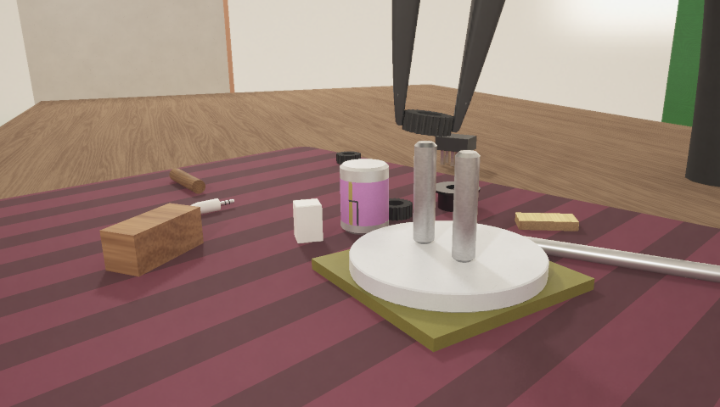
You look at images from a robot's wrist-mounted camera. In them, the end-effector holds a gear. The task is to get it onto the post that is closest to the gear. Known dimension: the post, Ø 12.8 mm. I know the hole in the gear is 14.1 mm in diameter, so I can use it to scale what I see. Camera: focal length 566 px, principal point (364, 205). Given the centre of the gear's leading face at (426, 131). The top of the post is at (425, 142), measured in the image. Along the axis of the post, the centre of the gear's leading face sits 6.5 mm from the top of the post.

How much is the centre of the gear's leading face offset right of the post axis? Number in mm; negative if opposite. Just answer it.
0.2
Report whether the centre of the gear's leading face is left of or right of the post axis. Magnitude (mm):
0.2 mm right
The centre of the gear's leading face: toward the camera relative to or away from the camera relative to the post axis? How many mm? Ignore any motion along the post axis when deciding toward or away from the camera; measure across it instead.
Hard to tell from this view: somewhere between 12.0 mm toward and 2.0 mm away. I'd look again from closer, or from another side.
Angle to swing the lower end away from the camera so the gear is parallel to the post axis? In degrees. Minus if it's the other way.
1
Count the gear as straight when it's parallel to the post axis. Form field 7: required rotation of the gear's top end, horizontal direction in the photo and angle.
Left, 7°
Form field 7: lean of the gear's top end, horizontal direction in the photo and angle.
Right, 7°
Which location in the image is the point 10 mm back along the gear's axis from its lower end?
(429, 113)
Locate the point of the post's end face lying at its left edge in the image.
(417, 141)
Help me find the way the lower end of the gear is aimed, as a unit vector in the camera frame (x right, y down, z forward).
[-0.12, 0.95, 0.28]
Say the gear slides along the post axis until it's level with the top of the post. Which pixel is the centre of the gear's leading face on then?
(426, 143)
